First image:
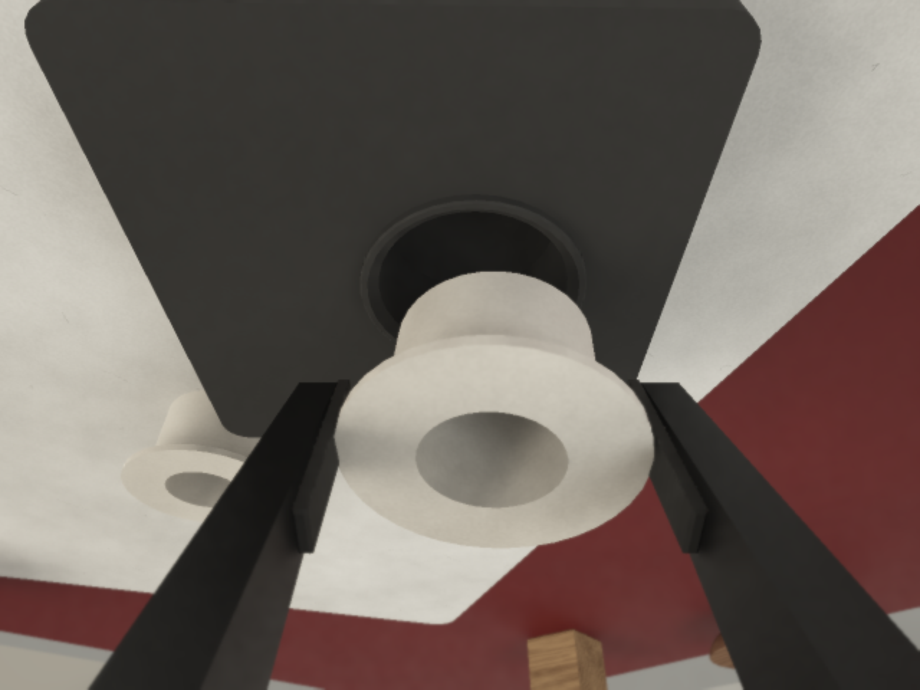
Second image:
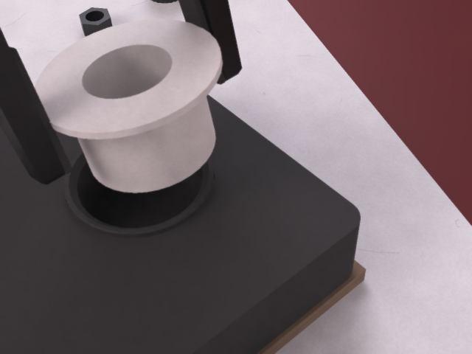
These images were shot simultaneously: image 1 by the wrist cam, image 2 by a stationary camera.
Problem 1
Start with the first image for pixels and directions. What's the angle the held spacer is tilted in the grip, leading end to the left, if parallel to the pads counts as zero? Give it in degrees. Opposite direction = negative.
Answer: -3

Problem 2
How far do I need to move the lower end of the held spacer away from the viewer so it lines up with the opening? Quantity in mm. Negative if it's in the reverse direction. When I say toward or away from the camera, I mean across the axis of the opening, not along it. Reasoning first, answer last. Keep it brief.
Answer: The first image: leading end at (494, 351), opening at (473, 295)
The second image: leading end at (152, 146), opening at (139, 174)
Let g be the gap along the axis, d the offset away from the first image's camera, and s the offset to the right in the first image
s ≈ 3.6 mm
In the first image it looks 10.6 mm out along the axis: 0.7 g + 0.72 d - 0.02 s = 10.6
In the second image it looks 6.9 mm out along the axis: 0.7 g - 0.62 d + 0.37 s = 6.9
Solving: g = 11.3 mm, d = 3.8 mm
Answer: -3.8

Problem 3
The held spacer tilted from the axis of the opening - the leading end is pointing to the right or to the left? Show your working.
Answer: Leading end at (494, 351)
20 mm back along its center line: (492, 433)
If it were straight, that would be at (498, 443)
The difference has a component of 6.3 px to the left
At about 6.09 px/mm, that's 6.3 / 6.09 = 1.0 mm
Its rear end leans asin(1.0 / 20) = 3° that way, so its leading end points to the right
Answer: Right

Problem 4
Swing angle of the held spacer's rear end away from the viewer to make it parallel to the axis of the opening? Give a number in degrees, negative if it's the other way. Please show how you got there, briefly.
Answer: If it were straight, the held spacer would be seen about 50° from end-on
It's seen about 42° from end-on
Its rear end leans 50 - 42 = 8° toward the viewer, so its leading end points away from the viewer
Answer: 8

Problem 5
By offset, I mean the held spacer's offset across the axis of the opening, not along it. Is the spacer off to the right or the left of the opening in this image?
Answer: The right

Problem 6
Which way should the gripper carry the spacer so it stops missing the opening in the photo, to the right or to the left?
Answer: It should carry it to the left.
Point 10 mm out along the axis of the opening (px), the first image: (473, 333)
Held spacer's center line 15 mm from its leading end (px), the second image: (138, 104)
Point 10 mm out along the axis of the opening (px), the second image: (134, 150)
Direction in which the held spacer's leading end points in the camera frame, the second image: [0.16, 0.72, 0.67]
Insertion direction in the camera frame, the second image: [0.03, 0.68, 0.73]
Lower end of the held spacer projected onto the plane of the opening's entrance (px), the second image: (157, 174)
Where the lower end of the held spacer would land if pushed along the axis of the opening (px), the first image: (492, 308)

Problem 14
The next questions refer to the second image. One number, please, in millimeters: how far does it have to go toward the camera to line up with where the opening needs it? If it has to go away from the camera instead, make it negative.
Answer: -1.3 mm

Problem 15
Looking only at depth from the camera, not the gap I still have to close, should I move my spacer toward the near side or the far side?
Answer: Toward the far side.
